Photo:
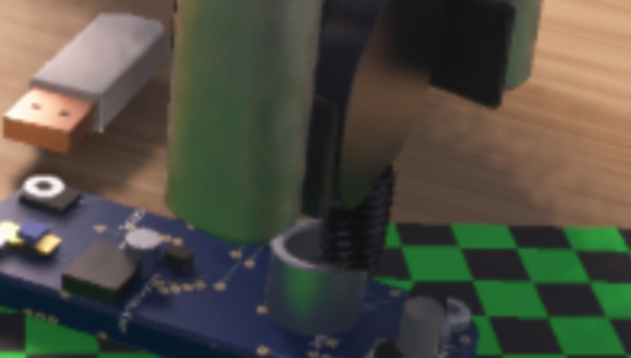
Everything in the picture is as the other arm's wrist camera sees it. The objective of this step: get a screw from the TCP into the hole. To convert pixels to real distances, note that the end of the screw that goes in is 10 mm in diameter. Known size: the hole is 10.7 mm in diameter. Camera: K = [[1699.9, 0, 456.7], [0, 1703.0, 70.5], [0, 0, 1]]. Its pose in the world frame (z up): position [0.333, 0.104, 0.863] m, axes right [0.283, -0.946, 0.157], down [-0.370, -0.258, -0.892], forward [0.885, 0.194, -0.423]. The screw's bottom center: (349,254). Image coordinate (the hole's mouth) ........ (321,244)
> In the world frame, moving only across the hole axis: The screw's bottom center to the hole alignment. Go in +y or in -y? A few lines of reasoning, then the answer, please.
Move right ≈ -4.2 mm, along [0.27, -0.96, 0.00]
Move away from the camera ≈ 4.4 mm, along [0.96, 0.27, 0.00]
y: -4.2 × -0.96 + 4.4 × 0.27 = 5.2 mm
Final answer: +y
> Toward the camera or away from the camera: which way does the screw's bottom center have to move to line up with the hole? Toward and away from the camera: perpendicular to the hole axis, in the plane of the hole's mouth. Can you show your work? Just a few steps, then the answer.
Bottom at (349,254), hole at (321,244)
Gap along the axis ≈ 1.6 mm
Pushed straight in, it lands at (348,264)
Its miss has a component of 15.8 px toward the camera
Scale that way ≈ 3.64 px/mm
Offset = 15.8 / 3.64 = 4.3 mm
Final answer: away
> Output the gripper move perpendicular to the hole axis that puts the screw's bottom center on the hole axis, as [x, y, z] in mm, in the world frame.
[3.0, 5.3, 0.0]
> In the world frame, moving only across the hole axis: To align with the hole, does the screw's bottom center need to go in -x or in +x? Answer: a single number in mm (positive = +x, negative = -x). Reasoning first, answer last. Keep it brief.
Move right ≈ -4.2 mm, along [0.27, -0.96, 0.00]
Move away from the camera ≈ 4.4 mm, along [0.96, 0.27, 0.00]
x: -4.2 × 0.27 + 4.4 × 0.96 = 3.1 mm
Final answer: 3.1
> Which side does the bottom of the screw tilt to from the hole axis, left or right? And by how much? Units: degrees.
0°
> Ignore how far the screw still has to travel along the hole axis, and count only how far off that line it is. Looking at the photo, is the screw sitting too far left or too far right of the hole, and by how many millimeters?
Too far right, 4.2 mm
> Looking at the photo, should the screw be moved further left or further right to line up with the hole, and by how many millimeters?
Further left, 4.2 mm
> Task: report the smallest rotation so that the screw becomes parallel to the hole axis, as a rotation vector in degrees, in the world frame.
[0, 0, 0]
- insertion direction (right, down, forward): [-0.16, 0.89, 0.42]
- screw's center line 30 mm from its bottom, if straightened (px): (378,68)
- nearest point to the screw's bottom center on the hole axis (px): (323,235)
